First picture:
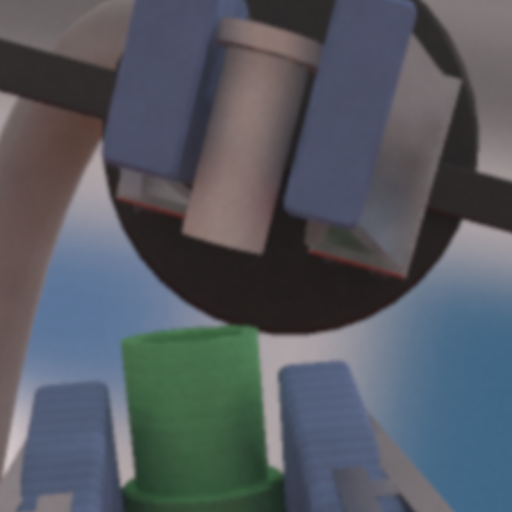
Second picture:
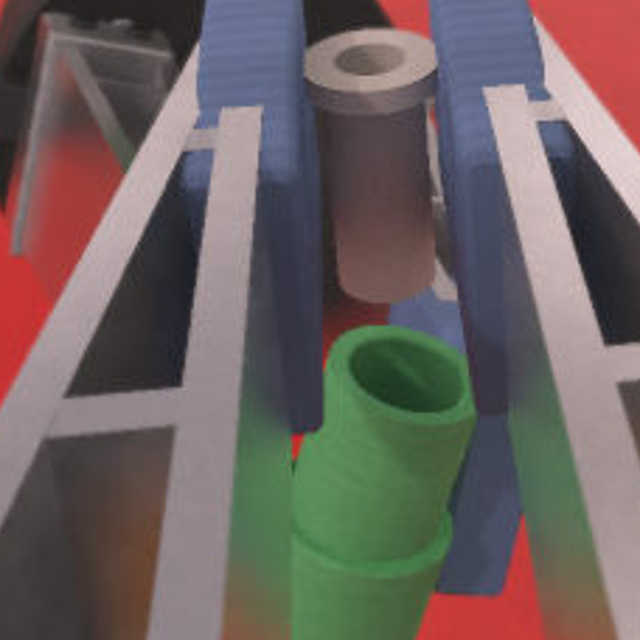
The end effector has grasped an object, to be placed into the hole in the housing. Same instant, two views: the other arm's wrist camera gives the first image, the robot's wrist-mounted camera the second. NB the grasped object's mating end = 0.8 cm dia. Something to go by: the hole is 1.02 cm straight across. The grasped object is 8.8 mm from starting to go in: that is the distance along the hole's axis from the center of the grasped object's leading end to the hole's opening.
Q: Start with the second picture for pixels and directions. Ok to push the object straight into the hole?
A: No. Tilt the object's rear end 18 degrees right and 6 degrees away from the camera, pivoting on its leading end. Move the object 4.1 mm right. Then guide it straight in.
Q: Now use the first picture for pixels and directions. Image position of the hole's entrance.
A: (189,335)
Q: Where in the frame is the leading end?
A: (222,242)
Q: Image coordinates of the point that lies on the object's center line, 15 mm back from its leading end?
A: (261,86)
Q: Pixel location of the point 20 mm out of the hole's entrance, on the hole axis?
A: (169,126)
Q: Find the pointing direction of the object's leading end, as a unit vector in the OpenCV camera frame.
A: [-0.26, 0.94, 0.22]
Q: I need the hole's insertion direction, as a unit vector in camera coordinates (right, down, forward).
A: [0.07, 0.97, 0.25]
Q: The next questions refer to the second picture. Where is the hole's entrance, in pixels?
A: (407,372)
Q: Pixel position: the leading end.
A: (388,275)
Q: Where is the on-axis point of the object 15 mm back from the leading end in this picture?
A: (374,114)
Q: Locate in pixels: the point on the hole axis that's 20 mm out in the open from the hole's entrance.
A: (474,171)
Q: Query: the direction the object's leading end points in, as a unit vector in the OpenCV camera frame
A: [0.03, 0.88, 0.47]
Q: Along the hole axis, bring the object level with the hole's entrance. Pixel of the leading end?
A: (360,361)
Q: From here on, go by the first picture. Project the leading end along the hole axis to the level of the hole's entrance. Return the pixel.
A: (229,332)
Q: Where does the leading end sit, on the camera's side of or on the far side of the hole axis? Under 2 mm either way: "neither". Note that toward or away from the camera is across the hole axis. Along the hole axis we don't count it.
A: neither
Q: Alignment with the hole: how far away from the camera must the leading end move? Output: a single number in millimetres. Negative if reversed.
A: 0.8
